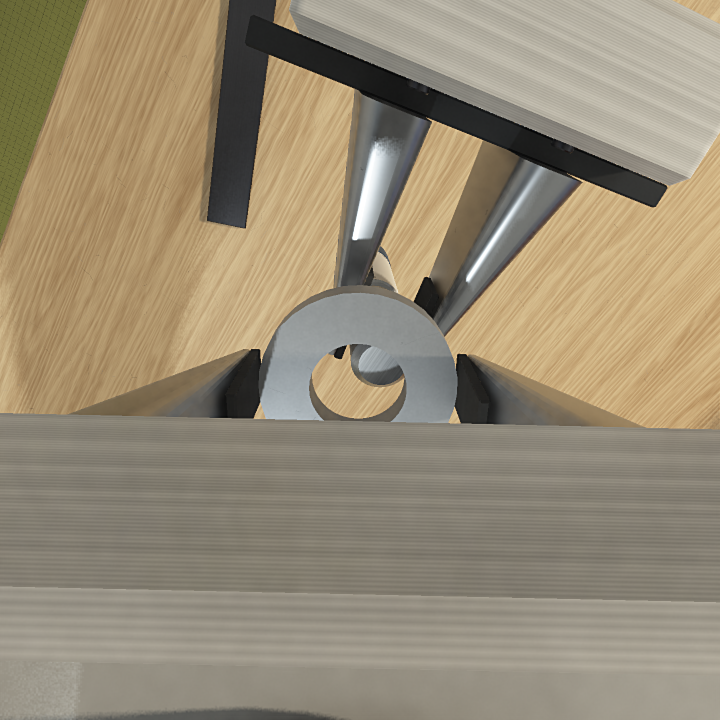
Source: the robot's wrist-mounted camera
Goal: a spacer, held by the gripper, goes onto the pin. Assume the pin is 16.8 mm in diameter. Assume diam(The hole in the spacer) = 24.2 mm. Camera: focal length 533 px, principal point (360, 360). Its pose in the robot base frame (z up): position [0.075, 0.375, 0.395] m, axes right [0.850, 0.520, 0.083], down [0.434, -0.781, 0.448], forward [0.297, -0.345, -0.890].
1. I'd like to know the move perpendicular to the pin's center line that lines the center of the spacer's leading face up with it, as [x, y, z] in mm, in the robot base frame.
[5.1, 4.5, 0.3]
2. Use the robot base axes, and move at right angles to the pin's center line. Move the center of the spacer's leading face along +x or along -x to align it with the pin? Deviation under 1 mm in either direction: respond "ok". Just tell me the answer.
+x
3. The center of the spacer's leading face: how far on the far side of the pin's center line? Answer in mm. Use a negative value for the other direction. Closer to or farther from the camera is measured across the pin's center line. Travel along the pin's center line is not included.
0.3
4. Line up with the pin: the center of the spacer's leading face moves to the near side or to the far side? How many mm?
near side, 0.3 mm
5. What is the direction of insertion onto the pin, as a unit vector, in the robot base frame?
[0.00, 0.06, -1.00]
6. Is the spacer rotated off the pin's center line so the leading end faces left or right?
right
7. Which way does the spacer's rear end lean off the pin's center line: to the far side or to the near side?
near side
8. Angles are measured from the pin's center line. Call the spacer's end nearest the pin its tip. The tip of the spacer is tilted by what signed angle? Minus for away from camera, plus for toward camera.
-9.1°
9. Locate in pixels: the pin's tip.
(382, 364)
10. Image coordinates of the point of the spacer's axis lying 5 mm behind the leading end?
(358, 384)
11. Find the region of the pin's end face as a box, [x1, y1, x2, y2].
[358, 343, 406, 384]
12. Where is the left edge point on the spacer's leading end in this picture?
(266, 388)
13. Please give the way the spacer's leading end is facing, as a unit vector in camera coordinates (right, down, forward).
[0.01, -0.36, 0.93]
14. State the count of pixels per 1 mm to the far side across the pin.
3.2
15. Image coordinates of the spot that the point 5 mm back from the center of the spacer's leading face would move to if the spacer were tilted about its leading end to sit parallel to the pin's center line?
(359, 387)
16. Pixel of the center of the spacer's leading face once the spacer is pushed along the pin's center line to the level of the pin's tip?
(357, 369)
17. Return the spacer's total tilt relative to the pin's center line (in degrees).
9.3°
